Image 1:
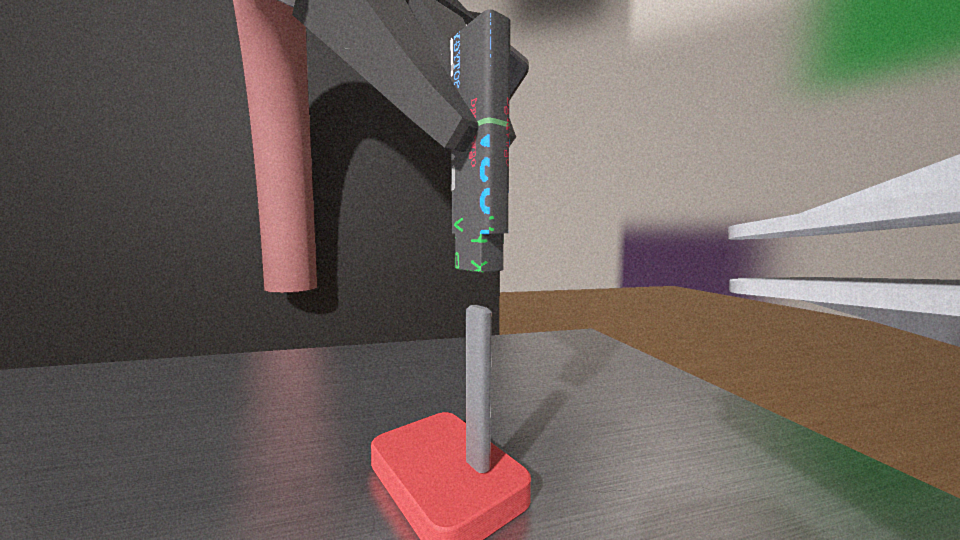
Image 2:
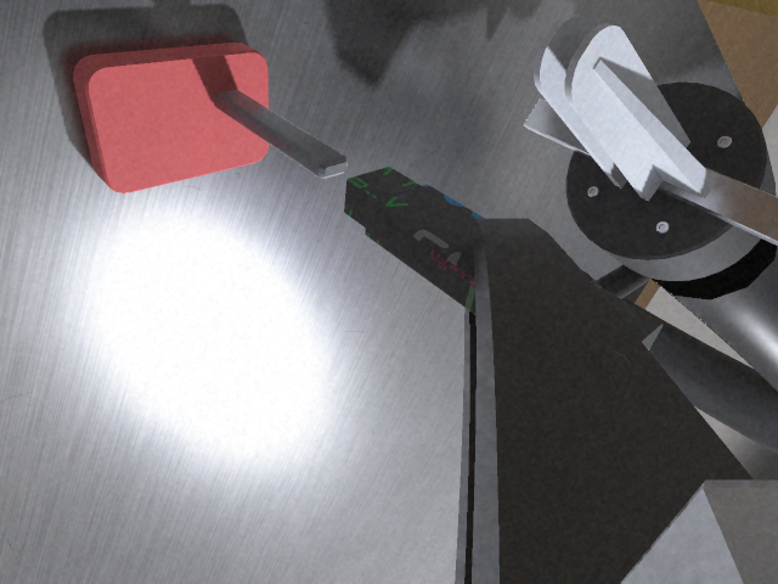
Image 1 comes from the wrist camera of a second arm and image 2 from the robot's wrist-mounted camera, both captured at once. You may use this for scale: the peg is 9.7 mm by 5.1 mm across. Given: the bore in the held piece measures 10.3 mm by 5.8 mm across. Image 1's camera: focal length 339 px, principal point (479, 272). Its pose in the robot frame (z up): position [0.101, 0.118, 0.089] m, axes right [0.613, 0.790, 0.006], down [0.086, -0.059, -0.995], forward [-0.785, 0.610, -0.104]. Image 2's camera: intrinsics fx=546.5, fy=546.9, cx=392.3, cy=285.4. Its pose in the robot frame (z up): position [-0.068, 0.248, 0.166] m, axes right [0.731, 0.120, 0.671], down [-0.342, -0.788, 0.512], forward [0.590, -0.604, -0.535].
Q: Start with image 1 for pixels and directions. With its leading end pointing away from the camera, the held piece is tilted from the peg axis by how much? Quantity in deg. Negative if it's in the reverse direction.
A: 0
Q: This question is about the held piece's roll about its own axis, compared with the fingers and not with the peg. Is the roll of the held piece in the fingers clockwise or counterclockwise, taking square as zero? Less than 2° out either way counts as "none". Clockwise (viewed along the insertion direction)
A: clockwise
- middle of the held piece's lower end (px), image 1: (478, 269)
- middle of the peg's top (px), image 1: (478, 306)
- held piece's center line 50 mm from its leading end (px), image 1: (479, 107)
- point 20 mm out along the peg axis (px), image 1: (479, 245)
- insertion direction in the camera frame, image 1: [-0.01, 0.99, 0.10]
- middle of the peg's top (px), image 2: (336, 169)
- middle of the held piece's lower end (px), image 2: (366, 189)
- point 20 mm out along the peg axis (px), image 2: (388, 202)
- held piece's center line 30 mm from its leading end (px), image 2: (456, 247)
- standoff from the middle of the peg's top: 1.22 cm
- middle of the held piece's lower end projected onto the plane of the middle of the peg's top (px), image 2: (336, 169)
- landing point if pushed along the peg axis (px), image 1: (478, 306)
